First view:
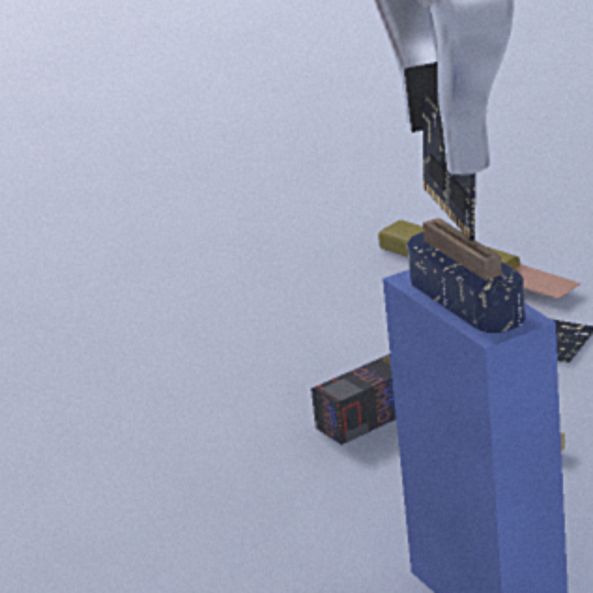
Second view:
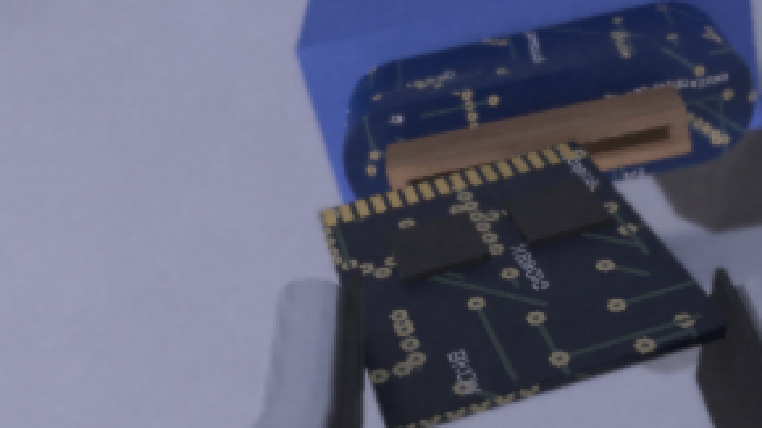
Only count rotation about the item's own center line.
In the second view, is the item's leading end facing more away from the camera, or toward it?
away
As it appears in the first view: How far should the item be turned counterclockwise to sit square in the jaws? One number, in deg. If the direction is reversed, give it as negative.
-10.1
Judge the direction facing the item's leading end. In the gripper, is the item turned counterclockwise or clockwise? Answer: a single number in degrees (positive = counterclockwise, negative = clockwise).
-10.1
